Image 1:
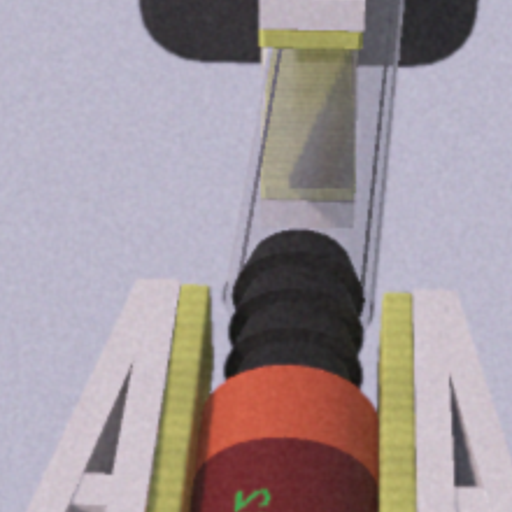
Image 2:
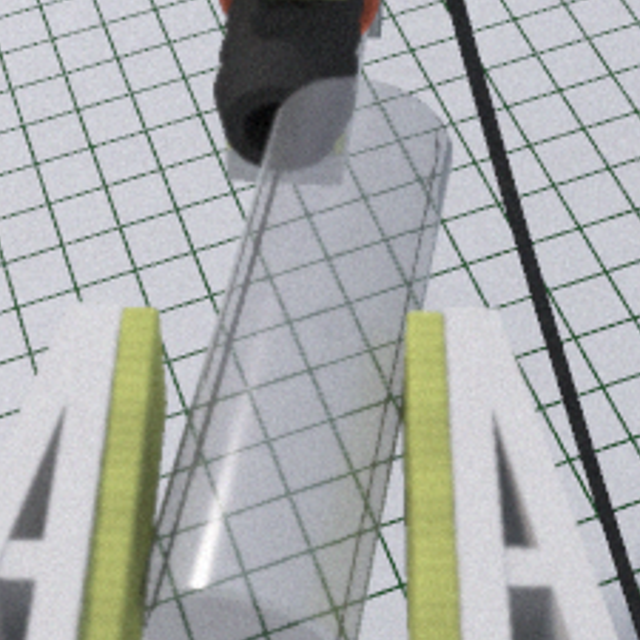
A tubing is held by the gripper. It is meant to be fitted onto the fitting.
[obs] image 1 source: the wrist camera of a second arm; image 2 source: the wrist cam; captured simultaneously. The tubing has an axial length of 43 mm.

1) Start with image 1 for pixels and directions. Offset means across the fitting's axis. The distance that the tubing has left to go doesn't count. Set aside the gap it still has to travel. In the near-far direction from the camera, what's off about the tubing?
It's too far from the camera.
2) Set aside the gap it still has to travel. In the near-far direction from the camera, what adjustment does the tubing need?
Move it nearer the camera.
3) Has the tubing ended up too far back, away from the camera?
Yes
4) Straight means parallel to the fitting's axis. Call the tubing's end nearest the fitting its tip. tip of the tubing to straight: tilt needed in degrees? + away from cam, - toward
-7°
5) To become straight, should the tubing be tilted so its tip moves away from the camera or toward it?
It should be tilted so its tip moves toward the camera.
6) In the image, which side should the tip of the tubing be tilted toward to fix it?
Right
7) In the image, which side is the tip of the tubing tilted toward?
Left
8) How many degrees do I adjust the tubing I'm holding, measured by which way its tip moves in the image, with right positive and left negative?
4°
